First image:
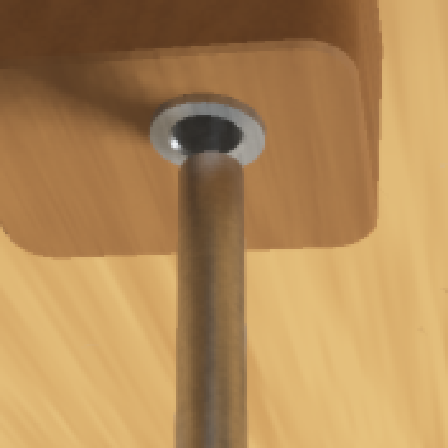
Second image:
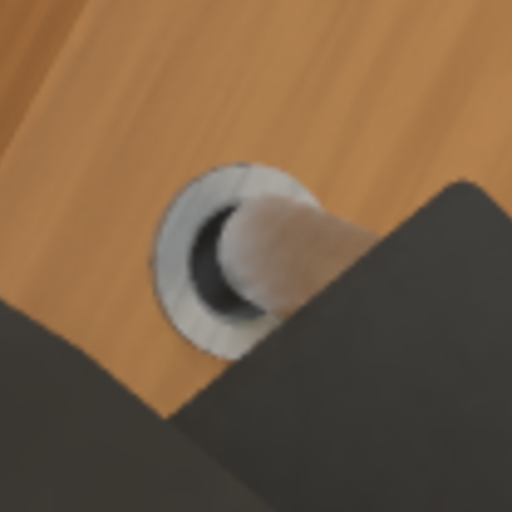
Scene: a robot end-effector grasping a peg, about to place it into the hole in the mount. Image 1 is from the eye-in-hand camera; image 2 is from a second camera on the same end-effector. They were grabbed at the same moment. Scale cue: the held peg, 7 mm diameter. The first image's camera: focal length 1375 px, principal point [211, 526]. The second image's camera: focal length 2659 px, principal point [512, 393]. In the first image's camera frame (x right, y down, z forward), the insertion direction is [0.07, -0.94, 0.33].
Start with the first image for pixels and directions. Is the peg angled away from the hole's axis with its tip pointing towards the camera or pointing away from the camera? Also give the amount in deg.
Away, 9°
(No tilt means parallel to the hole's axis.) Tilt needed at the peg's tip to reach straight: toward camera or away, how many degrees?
Toward, 9°
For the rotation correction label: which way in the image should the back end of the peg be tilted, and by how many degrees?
Left, 3°
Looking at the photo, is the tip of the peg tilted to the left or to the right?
To the left.
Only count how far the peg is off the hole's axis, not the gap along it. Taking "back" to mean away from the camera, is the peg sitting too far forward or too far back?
too far back
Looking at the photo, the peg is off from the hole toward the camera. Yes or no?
No
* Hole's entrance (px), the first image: [207, 138]
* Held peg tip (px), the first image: [211, 174]
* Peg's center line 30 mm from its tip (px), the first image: [211, 410]
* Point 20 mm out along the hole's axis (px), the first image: [193, 303]
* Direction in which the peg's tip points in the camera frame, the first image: [0.00, -0.88, 0.47]
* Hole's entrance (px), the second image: [247, 262]
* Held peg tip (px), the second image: [273, 249]
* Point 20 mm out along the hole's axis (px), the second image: [390, 288]
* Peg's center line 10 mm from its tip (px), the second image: [320, 273]
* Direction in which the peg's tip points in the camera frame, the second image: [-0.36, -0.19, 0.91]
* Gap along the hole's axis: 4 mm
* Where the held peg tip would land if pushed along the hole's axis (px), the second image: [247, 245]
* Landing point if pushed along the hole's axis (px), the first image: [213, 143]
